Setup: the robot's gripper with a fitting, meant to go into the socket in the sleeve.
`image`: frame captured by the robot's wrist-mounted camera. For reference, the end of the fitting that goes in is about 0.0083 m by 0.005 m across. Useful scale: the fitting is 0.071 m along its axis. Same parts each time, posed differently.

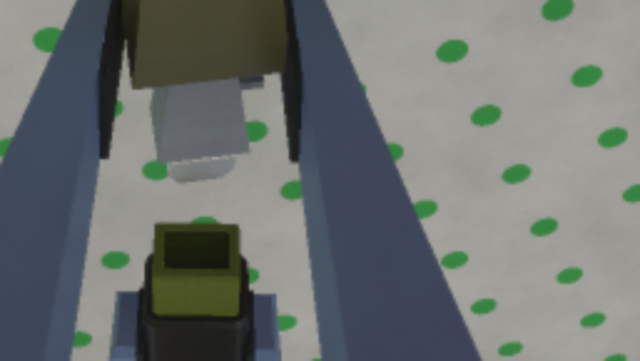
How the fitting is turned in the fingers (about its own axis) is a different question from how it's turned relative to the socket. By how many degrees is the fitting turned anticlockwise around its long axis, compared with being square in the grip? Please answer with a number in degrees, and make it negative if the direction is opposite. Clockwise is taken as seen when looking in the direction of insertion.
9.6

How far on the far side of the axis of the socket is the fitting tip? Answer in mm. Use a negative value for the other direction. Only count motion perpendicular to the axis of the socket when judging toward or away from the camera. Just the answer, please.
1.9

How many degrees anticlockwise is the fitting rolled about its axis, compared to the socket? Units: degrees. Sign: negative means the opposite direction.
9.6

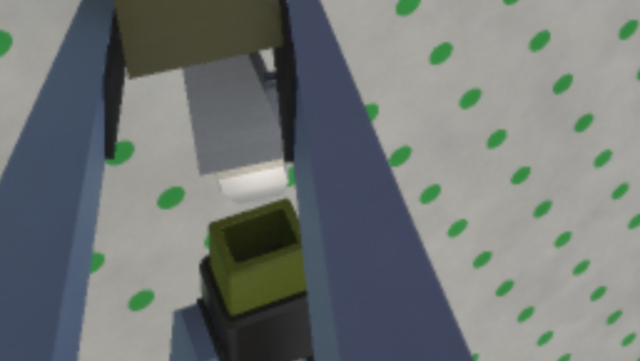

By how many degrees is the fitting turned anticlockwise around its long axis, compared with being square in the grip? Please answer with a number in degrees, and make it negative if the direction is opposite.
1.8

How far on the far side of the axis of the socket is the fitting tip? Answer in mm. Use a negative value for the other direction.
-1.3

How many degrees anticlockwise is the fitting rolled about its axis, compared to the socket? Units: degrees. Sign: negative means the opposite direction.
-16.7
